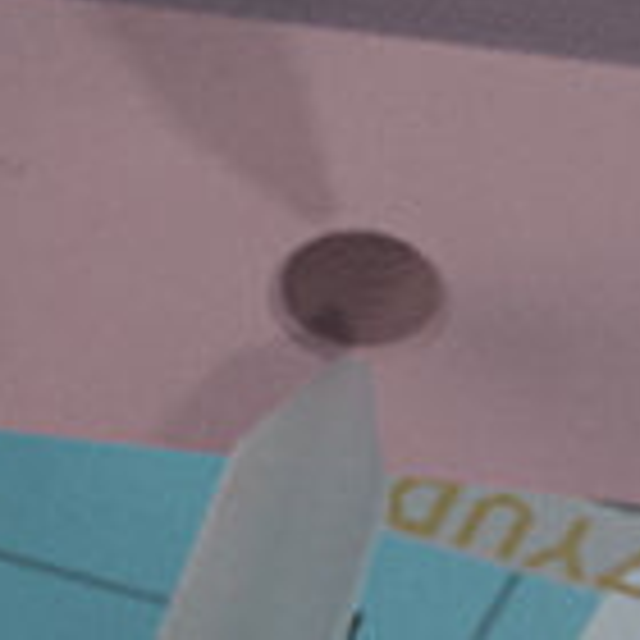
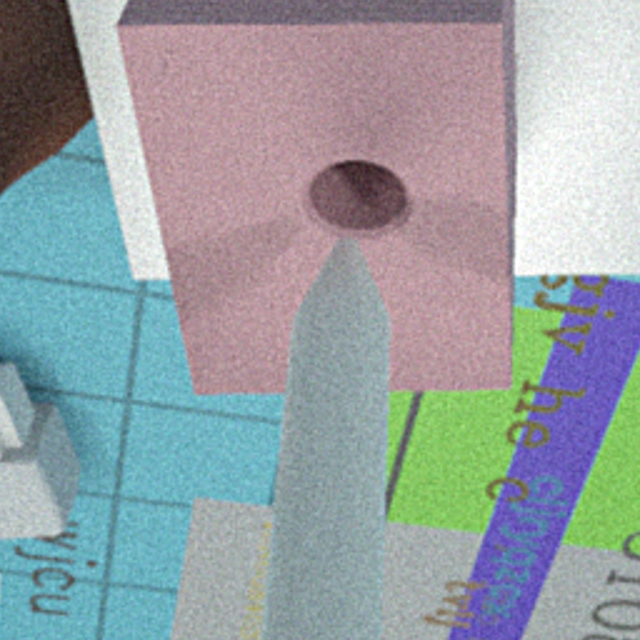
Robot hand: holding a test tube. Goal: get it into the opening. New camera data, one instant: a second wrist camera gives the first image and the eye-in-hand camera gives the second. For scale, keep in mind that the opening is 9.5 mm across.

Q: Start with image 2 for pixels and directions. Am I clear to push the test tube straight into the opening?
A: Not yet. Tilt the test tube's back end 6 degrees left and 11 degrees to the near side, pivoting on its tip. Then push it straight in.
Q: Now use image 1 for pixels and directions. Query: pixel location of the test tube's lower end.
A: [352, 366]
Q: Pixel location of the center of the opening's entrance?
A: [359, 298]
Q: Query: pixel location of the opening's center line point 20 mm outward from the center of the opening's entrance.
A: [330, 602]
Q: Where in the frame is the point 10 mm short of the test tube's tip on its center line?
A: [296, 517]
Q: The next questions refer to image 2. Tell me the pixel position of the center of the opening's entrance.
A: [357, 201]
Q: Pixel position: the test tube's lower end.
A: [346, 243]
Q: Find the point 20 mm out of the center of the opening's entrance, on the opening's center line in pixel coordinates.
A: [325, 379]
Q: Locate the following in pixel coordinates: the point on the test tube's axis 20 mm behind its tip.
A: [332, 464]
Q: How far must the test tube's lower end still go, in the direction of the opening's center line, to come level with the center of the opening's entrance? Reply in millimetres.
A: 5.3 mm
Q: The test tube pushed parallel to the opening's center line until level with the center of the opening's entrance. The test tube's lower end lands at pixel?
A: [354, 201]
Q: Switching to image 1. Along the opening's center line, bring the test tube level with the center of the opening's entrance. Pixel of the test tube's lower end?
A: [359, 294]
